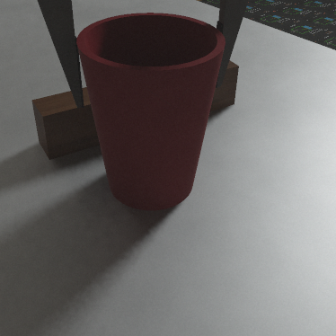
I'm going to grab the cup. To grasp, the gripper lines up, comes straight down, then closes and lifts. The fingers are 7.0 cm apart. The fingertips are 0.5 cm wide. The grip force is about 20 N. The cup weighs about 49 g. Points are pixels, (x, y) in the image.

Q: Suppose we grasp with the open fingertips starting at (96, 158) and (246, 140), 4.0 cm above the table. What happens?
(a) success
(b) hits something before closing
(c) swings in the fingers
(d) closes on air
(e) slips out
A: e
